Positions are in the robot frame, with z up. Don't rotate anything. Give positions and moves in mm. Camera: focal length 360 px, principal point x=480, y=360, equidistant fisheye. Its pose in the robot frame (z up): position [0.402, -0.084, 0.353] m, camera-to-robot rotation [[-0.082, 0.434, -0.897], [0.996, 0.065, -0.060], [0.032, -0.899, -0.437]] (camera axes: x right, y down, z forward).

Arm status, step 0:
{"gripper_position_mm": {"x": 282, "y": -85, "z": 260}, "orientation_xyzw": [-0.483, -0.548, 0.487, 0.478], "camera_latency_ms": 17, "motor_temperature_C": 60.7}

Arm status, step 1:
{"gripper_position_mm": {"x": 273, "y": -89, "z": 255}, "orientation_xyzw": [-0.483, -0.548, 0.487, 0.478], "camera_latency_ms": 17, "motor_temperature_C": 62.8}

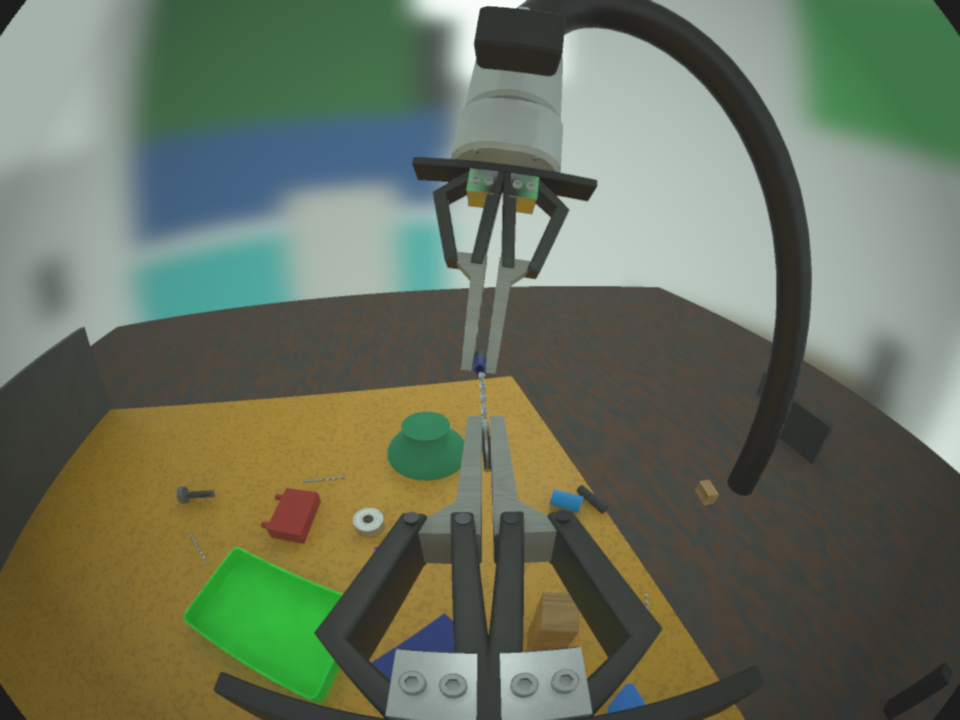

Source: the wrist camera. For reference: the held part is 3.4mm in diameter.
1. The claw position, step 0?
{"x": 282, "y": -85, "z": 260}
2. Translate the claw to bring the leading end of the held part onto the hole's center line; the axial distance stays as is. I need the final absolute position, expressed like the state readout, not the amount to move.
{"x": 273, "y": -90, "z": 256}
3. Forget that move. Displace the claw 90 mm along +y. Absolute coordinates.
{"x": 273, "y": 1, "z": 255}
